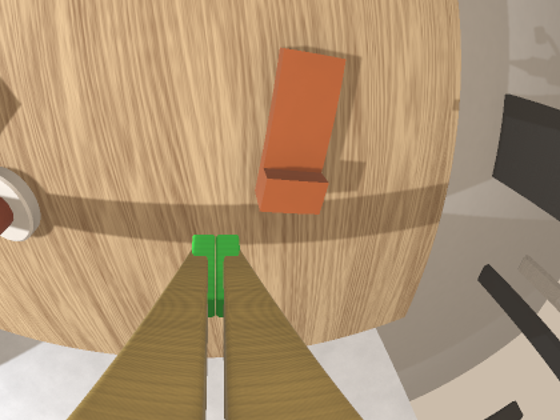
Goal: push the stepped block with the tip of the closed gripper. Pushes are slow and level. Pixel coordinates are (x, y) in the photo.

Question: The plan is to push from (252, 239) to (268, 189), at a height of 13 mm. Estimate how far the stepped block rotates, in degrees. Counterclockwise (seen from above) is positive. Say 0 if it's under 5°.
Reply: 0
